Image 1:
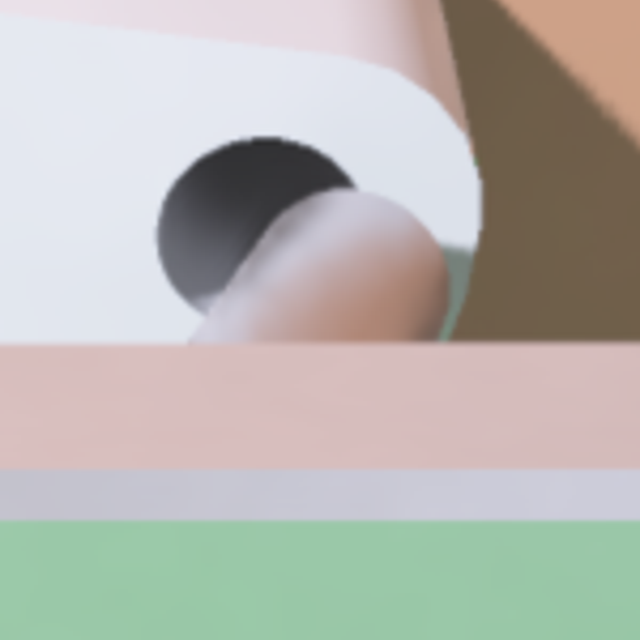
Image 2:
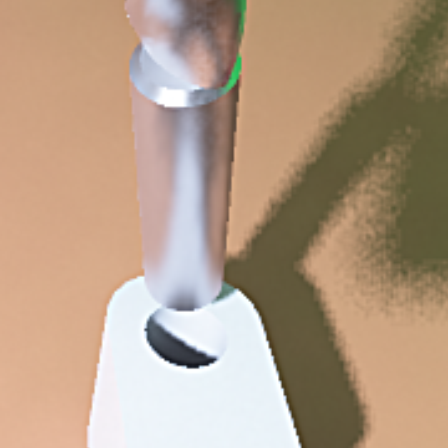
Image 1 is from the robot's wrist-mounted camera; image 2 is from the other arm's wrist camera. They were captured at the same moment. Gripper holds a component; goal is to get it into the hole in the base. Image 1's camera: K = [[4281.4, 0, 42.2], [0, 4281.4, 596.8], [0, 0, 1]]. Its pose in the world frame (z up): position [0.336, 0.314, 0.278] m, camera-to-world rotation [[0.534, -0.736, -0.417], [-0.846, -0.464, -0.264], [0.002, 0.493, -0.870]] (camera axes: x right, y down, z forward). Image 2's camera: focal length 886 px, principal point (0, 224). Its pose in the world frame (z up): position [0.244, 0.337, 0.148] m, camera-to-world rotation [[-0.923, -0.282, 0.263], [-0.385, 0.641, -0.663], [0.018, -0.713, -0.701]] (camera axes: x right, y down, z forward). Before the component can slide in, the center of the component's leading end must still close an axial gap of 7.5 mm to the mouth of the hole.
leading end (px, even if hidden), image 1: (351, 285)
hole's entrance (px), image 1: (262, 234)
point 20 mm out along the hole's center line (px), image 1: (278, 379)
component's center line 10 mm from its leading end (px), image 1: (330, 321)
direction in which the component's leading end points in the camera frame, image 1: [0.19, -0.28, 0.94]
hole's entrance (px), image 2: (186, 334)
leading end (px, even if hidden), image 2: (183, 280)
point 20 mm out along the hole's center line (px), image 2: (209, 248)
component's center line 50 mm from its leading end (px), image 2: (184, 69)
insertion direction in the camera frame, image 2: [-0.02, 0.71, 0.70]
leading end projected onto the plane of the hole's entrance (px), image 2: (176, 310)
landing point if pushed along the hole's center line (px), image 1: (344, 233)
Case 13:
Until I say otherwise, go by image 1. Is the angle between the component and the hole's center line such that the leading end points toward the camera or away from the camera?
away
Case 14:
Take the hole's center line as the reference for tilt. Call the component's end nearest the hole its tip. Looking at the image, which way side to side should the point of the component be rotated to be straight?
Left
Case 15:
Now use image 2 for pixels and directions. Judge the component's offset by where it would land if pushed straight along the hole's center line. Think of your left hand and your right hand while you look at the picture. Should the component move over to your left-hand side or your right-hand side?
It should move over to the right-hand side.
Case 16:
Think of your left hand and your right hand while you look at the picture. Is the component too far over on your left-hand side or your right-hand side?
It's too far over on the left-hand side.
